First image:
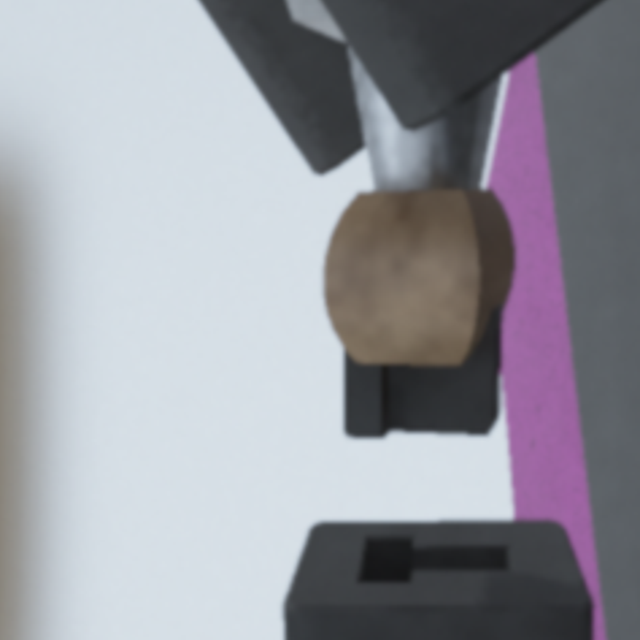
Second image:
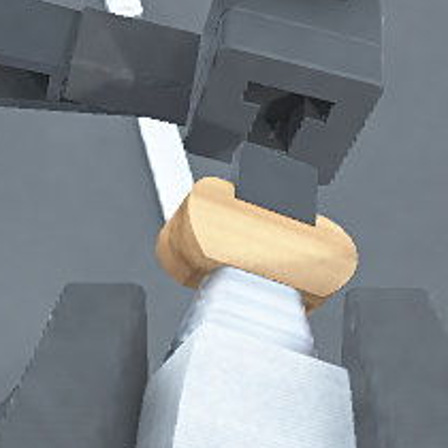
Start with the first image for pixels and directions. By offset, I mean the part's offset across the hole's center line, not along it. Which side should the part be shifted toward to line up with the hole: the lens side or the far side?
the far side
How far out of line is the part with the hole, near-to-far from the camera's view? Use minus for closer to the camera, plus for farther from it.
-1.6 mm
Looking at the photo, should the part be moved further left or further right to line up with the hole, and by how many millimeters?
Further right, 0.6 mm
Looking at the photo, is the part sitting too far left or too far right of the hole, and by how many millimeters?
Too far left, 0.6 mm
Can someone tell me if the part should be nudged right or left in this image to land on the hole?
It should be nudged right.
